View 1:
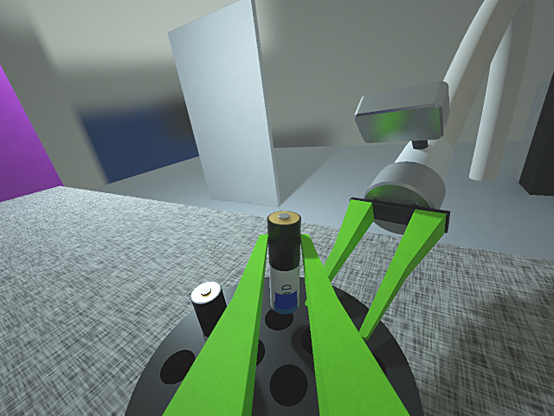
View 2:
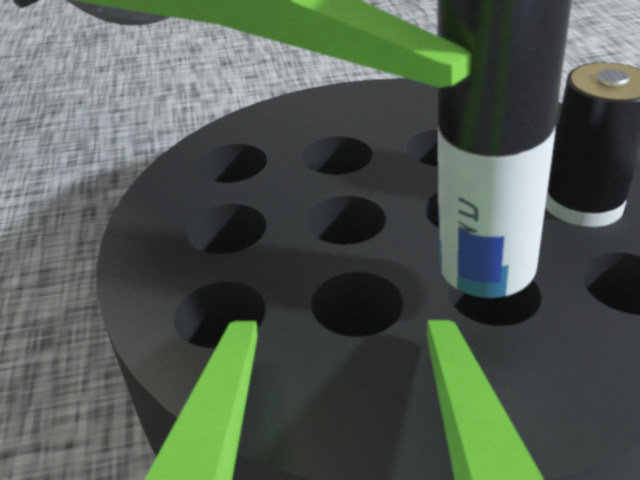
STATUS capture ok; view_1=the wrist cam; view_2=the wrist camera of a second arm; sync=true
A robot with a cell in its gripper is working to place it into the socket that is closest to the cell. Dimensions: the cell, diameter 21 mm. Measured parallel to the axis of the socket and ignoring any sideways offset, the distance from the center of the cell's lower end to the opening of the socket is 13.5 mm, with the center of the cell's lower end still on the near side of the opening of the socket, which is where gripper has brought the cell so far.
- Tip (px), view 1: (284, 303)
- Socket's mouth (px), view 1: (279, 317)
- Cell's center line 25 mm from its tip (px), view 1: (284, 275)
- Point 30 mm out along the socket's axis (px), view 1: (274, 287)
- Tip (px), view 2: (487, 263)
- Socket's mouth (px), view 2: (493, 292)
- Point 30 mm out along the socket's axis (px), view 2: (509, 190)
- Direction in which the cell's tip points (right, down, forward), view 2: [0.12, 0.71, 0.70]
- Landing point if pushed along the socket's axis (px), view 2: (481, 306)
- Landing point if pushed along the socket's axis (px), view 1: (286, 316)
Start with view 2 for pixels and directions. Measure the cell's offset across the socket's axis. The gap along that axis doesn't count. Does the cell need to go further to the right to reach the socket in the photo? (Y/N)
Y
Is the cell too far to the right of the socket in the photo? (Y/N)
N
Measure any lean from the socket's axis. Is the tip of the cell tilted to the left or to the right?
The tip is tilted to the right.
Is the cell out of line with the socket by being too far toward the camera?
Yes
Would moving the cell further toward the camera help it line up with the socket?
No
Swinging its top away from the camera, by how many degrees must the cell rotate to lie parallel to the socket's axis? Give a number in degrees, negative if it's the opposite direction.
5
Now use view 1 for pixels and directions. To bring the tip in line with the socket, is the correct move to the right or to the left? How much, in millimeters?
5.8 mm left
